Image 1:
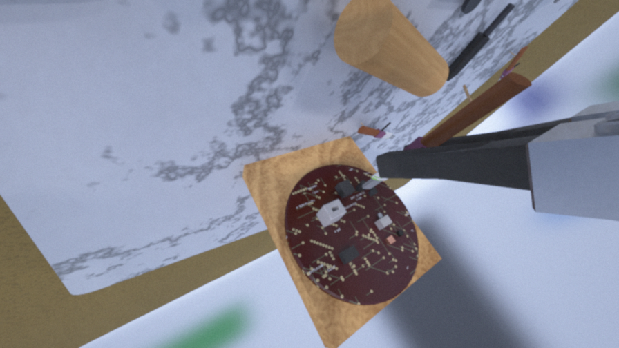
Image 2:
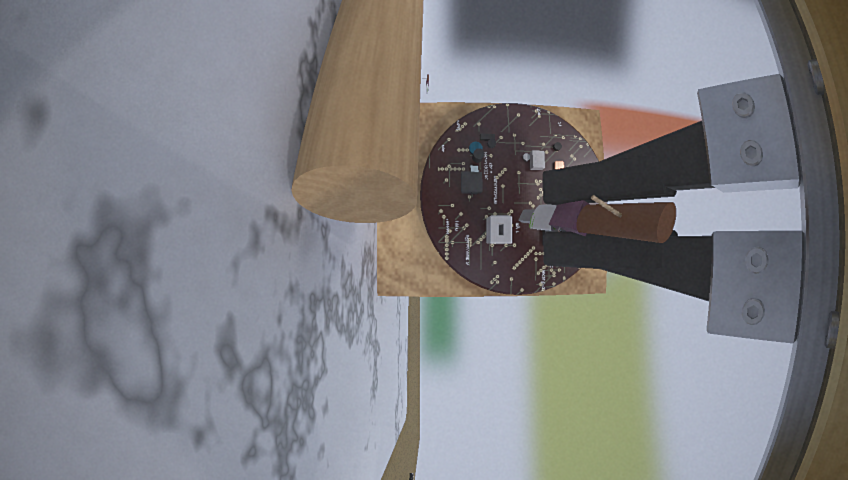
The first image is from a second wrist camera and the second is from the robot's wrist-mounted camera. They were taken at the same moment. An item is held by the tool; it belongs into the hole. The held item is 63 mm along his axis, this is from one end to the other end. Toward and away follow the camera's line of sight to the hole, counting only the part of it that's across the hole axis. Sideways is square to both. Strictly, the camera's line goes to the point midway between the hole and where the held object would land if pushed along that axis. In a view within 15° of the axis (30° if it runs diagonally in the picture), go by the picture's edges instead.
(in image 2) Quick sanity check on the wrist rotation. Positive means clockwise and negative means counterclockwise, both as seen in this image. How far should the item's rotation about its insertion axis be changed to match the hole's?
-26°
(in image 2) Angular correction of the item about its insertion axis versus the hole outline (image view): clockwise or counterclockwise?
counterclockwise
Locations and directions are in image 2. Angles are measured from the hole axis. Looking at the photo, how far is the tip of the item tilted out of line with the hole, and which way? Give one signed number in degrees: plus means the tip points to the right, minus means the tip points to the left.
-8°
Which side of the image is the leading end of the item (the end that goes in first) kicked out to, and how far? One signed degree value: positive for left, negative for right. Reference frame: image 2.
8°
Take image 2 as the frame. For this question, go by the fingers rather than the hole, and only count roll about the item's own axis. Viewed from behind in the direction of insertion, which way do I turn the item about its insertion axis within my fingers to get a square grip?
Anticlockwise
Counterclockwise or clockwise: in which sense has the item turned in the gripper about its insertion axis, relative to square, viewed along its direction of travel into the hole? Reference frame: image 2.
Clockwise
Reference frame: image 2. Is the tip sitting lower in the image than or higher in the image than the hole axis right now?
higher
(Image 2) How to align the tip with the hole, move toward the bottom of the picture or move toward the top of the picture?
down
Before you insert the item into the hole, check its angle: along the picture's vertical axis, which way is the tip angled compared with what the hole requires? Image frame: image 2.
Up
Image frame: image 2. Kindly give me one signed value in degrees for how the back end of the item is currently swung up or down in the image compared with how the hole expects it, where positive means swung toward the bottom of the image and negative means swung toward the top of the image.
+4°
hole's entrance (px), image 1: (335, 208)
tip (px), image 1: (366, 187)
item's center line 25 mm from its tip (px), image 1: (402, 162)
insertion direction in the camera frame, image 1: [-0.29, 0.54, 0.79]
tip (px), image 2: (522, 216)
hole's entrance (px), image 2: (501, 229)
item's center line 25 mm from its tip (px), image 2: (558, 217)
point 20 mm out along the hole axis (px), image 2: (511, 227)
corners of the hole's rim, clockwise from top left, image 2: (498, 224), (503, 224), (503, 235), (498, 235)
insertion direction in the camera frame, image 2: [0.05, 0.00, 1.00]
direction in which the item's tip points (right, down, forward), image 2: [-0.08, -0.07, 0.99]
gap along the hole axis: 25.0 mm
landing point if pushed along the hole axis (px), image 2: (508, 220)
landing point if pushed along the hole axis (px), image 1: (343, 210)
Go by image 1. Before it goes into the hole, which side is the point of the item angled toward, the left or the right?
It's angled toward the left.
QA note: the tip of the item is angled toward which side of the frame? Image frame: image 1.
Left
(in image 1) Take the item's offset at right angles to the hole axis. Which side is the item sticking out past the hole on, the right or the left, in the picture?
right
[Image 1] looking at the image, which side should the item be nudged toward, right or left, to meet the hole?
left
